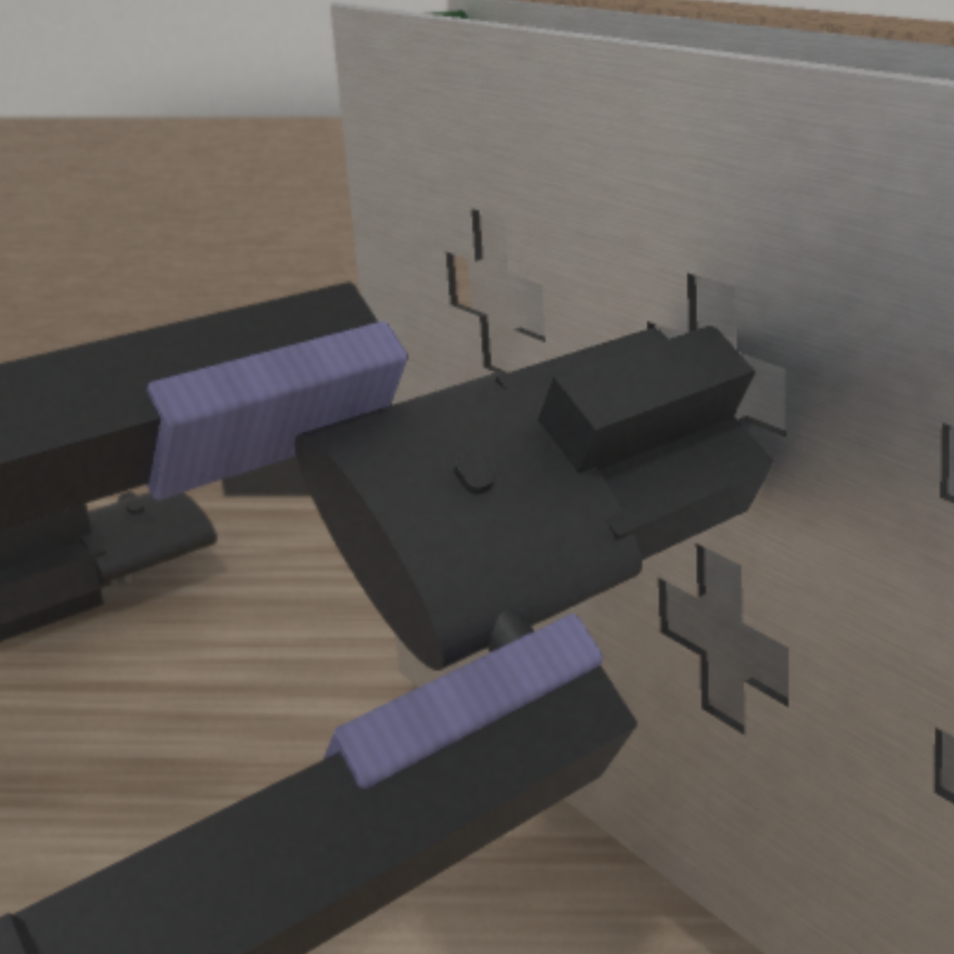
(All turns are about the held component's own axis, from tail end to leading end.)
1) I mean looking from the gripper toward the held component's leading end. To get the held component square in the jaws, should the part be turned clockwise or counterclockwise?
Clockwise
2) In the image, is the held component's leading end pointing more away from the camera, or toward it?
Away
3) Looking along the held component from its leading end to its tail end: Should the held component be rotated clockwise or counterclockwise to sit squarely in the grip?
Counterclockwise
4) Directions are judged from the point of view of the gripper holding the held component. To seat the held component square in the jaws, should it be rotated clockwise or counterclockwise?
Clockwise
